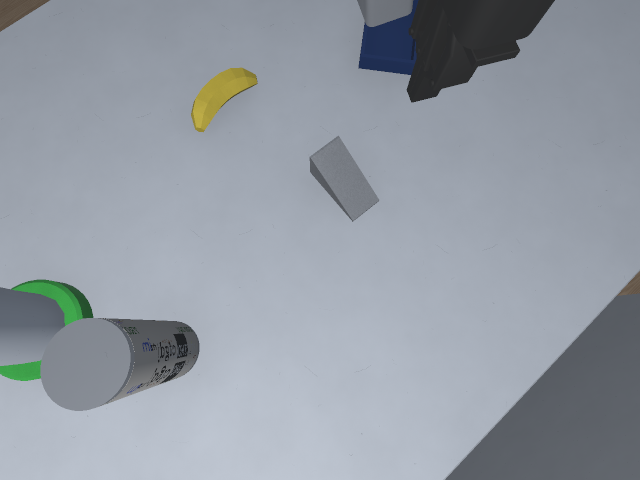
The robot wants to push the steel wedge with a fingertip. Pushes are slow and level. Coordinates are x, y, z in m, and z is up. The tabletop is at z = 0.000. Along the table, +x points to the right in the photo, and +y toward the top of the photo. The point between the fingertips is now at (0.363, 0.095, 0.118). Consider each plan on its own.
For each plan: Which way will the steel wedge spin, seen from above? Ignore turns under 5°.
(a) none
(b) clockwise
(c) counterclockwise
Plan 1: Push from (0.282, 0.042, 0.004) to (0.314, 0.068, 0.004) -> c
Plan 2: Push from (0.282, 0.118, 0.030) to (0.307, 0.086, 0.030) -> b
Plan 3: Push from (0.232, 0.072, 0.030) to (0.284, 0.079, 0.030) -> b
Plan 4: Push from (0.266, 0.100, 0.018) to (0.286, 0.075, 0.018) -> c
